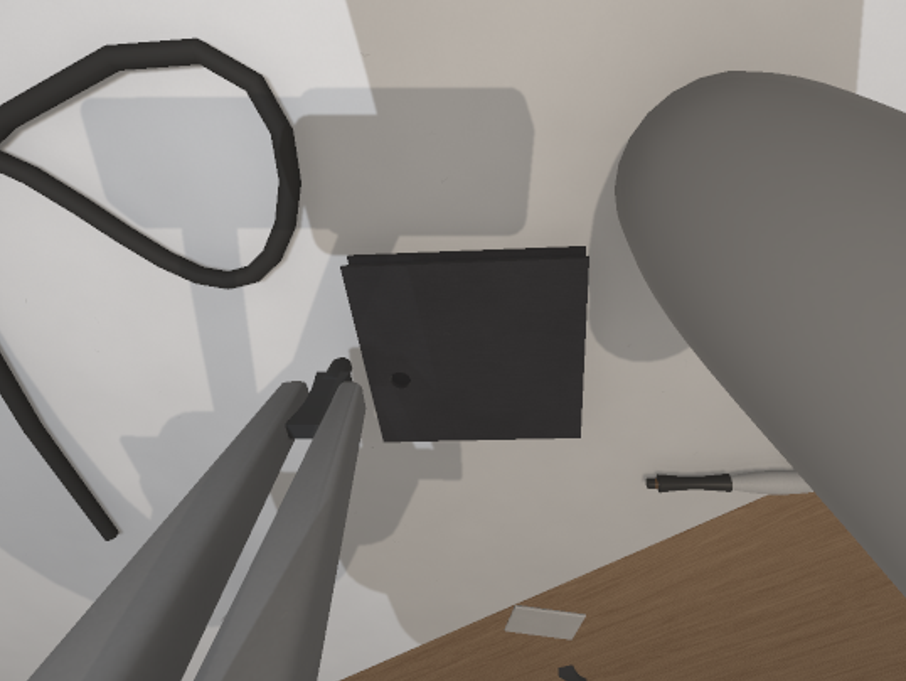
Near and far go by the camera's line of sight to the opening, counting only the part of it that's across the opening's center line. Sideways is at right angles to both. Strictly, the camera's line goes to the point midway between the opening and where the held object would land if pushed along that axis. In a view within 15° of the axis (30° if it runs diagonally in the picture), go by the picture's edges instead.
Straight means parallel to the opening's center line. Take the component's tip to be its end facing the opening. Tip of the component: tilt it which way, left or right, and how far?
3° to the left
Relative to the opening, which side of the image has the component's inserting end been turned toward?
Right
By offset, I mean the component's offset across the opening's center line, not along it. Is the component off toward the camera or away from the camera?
toward the camera
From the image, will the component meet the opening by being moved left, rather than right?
No
